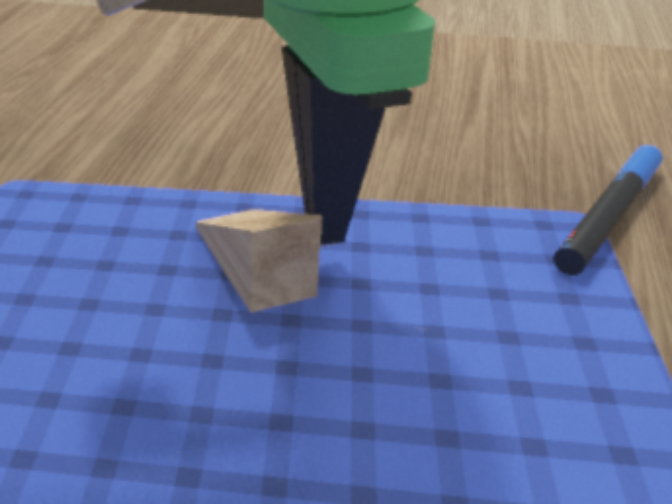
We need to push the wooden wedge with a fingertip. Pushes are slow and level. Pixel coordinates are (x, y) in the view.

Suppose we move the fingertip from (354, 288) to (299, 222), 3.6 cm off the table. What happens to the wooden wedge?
It slides, and turns counterclockwise by about 5° (seen from above).
